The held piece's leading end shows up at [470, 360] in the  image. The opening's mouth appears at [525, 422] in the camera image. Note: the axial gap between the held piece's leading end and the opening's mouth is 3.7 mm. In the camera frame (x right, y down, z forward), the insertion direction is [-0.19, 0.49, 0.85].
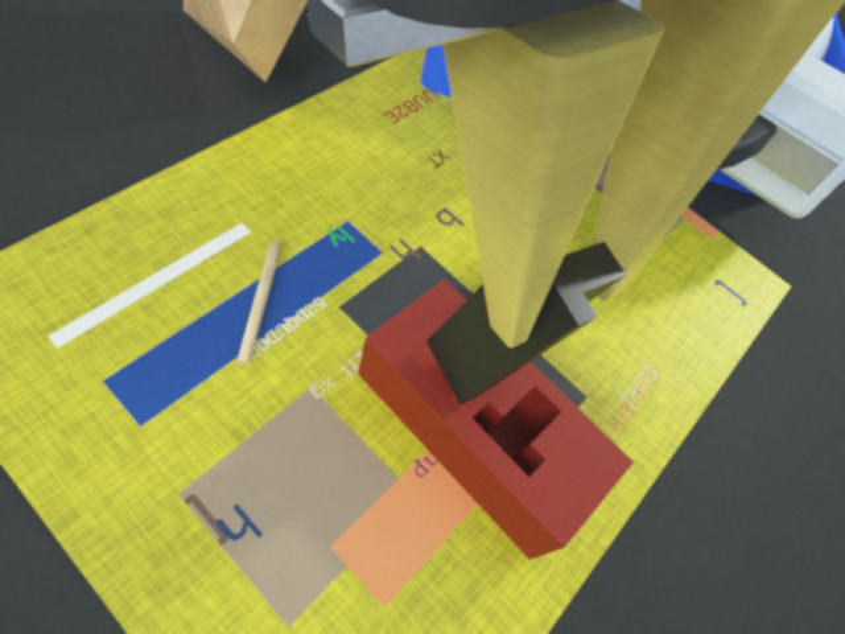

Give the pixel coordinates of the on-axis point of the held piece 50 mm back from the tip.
[563, 287]
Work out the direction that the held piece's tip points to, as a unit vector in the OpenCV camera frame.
[-0.38, 0.42, 0.82]
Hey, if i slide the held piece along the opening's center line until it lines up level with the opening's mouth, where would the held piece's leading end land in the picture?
[467, 365]
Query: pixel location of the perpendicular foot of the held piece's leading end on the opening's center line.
[529, 418]
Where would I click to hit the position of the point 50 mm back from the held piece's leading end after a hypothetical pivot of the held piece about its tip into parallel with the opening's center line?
[524, 273]
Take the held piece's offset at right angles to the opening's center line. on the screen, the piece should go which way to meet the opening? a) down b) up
a
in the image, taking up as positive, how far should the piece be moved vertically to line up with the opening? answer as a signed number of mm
-17.7 mm
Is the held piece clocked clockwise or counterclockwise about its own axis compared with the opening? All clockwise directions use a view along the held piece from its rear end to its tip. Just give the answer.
Clockwise
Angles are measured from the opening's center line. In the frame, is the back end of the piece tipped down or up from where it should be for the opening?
down
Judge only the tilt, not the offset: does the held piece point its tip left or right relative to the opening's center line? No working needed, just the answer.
Left
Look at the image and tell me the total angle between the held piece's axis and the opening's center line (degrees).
12 degrees
